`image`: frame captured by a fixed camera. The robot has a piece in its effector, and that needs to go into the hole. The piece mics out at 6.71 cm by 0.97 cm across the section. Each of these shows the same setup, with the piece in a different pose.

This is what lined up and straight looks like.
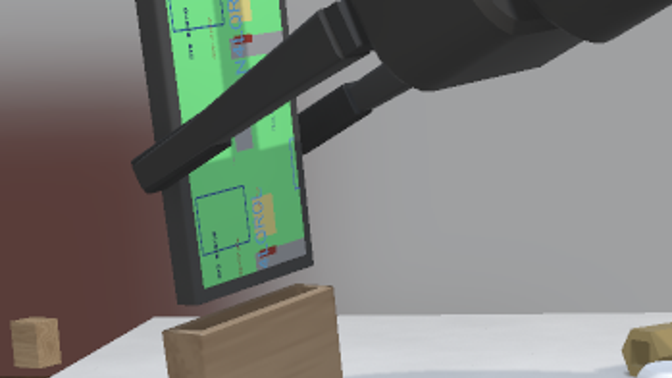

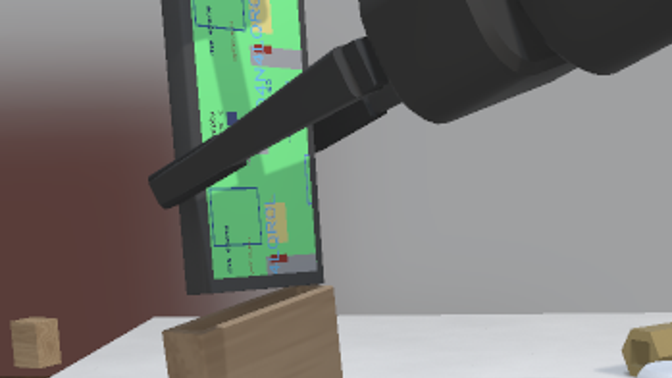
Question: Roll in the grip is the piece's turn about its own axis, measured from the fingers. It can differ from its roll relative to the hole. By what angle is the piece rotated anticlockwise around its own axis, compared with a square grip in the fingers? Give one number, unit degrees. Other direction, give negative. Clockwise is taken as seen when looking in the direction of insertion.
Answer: 1

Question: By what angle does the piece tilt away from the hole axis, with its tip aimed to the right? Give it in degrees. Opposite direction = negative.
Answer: -2

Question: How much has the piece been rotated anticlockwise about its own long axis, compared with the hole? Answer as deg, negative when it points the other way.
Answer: 0

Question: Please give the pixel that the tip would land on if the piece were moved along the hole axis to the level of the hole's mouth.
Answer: (260, 305)

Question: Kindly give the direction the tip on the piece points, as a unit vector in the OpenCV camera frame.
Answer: [0.06, 0.98, 0.18]

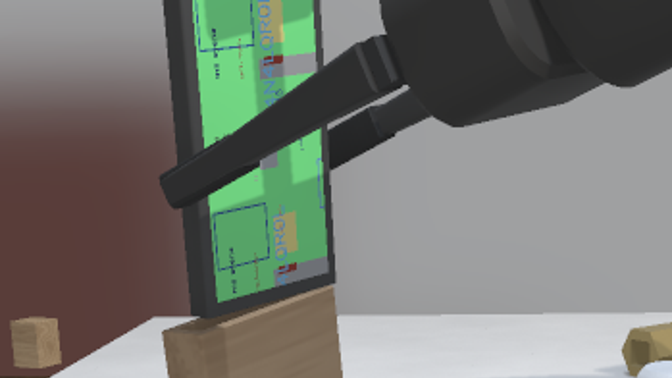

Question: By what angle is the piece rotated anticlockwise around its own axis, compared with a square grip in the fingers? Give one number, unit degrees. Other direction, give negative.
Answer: -6

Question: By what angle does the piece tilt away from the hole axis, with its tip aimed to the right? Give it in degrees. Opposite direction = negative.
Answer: -3

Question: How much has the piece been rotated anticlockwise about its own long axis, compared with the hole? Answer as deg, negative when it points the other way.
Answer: -6

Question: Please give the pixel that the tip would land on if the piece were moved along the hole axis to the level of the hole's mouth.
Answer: (266, 301)

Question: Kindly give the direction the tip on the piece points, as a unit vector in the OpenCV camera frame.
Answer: [0.03, 0.93, 0.36]

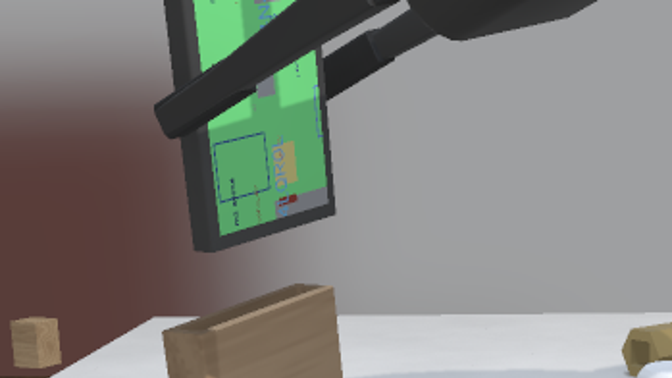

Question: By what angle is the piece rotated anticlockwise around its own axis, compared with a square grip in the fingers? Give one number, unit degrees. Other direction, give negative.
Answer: -3

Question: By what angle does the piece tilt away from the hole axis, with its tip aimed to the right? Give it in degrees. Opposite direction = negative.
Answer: -1

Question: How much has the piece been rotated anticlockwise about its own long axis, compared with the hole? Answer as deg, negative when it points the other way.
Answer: -3

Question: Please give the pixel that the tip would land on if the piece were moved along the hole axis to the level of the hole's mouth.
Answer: (275, 303)

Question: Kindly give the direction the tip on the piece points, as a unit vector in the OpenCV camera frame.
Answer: [0.06, 0.92, 0.38]
